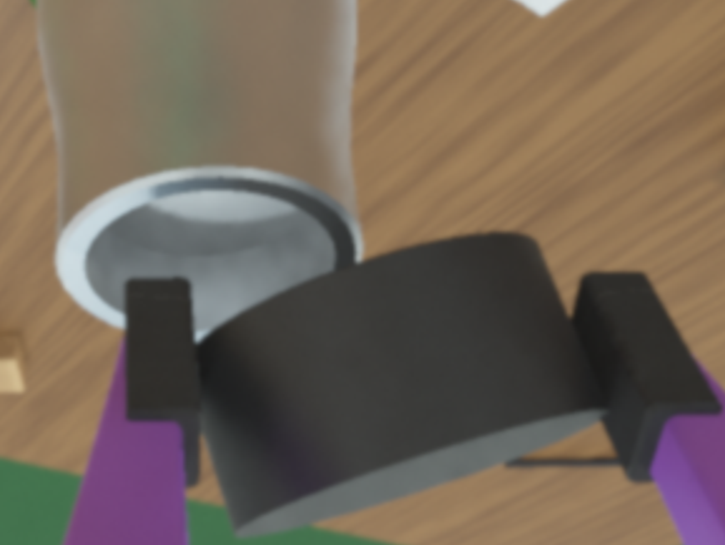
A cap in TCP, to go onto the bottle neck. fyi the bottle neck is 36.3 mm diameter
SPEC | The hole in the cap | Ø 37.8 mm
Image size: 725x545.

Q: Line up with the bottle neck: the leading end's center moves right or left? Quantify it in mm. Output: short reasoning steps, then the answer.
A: Leading end at (356,310), bottle neck at (208,266)
Gap along the axis ≈ 9.8 mm
Pushed straight on, it lands at (347,237)
Its miss has a component of 140.6 px right
Scale that way ≈ 8.61 px/mm
Offset = 140.6 / 8.61 = 16.3 mm
Answer: Left, 16.3 mm
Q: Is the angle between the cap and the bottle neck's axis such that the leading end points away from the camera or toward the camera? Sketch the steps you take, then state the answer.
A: If it were straight, the cap would be seen about 59° from end-on
It's seen about 77° from end-on
Its back end leans 77 - 59 = 18° away from the camera, so its leading end points toward the camera
Answer: Toward
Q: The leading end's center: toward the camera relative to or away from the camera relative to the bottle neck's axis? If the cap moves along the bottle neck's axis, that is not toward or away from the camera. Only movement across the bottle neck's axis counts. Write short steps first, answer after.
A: Leading end at (356,310), bottle neck at (208,266)
Gap along the axis ≈ 9.8 mm
Pushed straight on, it lands at (347,237)
Its miss has a component of 16.0 px toward the camera
Scale that way ≈ 4.79 px/mm
Offset = 16.0 / 4.79 = 3.3 mm
Answer: Toward
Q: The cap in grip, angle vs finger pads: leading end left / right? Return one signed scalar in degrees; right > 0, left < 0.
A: -16
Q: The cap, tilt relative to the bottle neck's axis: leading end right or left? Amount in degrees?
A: Left, 14 degrees
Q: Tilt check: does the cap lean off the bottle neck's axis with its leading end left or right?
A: Left
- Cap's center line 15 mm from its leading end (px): (404,439)
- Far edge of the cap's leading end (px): (339,353)
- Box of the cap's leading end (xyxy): [181, 230, 537, 377]
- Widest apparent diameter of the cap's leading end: 375 px
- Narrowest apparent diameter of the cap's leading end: 82 px
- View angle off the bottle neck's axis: 56 degrees
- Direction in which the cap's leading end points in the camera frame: [-0.28, -0.91, 0.30]
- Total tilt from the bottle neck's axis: 22 degrees
